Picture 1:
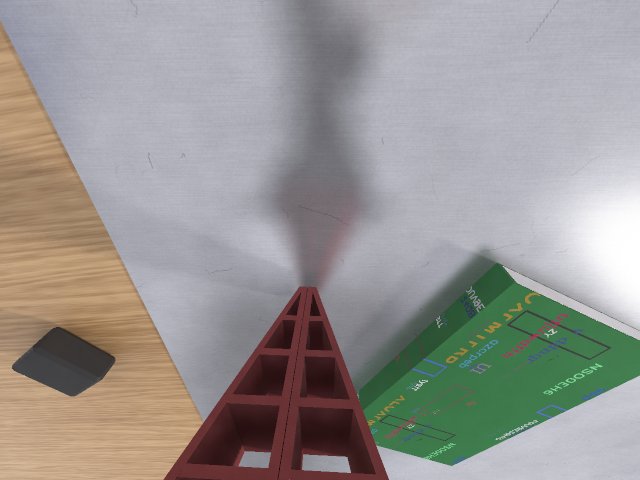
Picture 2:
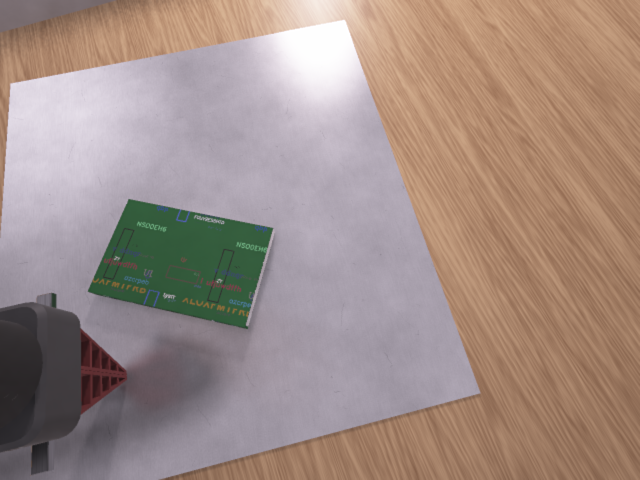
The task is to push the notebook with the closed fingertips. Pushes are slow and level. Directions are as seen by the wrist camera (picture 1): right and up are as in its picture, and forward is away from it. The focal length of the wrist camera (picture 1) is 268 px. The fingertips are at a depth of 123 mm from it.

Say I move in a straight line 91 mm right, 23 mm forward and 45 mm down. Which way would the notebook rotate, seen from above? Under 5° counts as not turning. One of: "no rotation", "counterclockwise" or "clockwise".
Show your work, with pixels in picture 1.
The push goes from (308, 299) to (477, 371).
In picture 1, it goes mostly right.
The center of mass is at (468, 391).
The push's line passes above the center of mass.
Pushing right, above the center of mass, turns it clockwise.
Answer: clockwise
